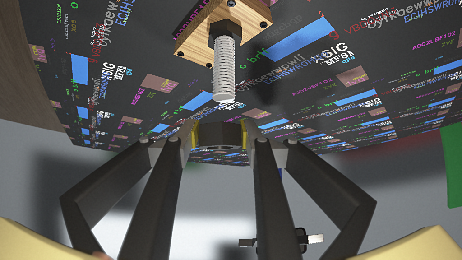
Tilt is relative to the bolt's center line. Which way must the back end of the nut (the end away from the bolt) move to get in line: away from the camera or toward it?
Toward it
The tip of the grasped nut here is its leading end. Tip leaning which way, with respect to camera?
Toward the camera.
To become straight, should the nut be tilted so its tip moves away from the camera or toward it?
It should be tilted so its tip moves away from the camera.
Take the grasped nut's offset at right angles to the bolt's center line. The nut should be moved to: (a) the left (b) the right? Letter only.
b
